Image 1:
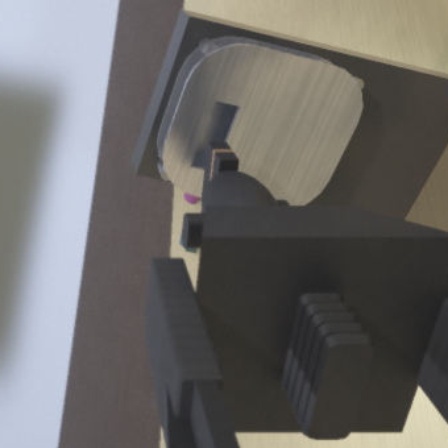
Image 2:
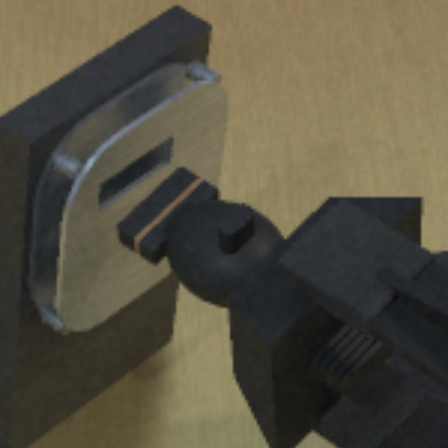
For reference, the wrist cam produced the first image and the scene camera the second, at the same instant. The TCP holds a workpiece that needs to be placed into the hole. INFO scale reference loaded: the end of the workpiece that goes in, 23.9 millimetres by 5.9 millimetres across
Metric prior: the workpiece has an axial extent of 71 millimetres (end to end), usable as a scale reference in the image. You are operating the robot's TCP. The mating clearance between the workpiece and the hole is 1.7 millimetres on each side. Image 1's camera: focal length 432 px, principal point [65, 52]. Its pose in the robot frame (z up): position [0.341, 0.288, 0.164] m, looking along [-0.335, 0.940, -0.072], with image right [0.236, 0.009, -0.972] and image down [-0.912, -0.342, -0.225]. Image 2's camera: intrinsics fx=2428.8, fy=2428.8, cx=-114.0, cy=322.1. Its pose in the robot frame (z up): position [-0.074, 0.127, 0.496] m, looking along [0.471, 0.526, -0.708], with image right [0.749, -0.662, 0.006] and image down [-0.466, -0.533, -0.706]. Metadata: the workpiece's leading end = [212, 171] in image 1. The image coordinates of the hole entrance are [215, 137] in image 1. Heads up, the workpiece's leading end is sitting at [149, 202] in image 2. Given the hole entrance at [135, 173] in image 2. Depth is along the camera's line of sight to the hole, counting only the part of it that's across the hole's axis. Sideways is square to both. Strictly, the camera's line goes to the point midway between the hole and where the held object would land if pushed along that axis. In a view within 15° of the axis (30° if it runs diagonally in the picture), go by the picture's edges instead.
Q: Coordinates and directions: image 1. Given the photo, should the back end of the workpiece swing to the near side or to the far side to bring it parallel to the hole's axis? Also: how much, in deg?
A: 0 degrees

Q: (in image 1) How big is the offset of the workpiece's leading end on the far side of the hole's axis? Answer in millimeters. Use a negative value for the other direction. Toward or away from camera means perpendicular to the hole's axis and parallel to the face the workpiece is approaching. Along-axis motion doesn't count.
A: 3.7

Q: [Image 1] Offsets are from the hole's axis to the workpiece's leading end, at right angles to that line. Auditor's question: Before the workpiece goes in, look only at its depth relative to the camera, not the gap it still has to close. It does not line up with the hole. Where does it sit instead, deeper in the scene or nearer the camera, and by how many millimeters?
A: Deeper in the scene, 3.7 mm

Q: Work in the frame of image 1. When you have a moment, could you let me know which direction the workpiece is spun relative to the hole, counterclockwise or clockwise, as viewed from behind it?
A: Counterclockwise

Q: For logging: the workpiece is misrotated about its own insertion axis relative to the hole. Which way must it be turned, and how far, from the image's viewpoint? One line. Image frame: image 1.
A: clockwise 14 degrees
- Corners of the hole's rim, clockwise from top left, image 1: [215, 101], [240, 106], [214, 172], [190, 167]
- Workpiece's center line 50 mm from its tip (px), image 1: [283, 295]
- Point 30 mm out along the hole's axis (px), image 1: [248, 188]
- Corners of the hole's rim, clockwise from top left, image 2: [100, 184], [173, 134], [170, 162], [97, 212]
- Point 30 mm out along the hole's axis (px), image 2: [227, 233]
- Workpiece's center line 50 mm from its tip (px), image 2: [308, 307]
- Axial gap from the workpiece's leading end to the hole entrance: 10.9 mm
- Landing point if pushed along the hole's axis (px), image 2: [116, 181]
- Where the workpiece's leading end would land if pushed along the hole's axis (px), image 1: [202, 154]

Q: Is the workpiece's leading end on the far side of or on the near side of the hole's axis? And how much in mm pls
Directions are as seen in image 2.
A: Near side, 6.5 mm
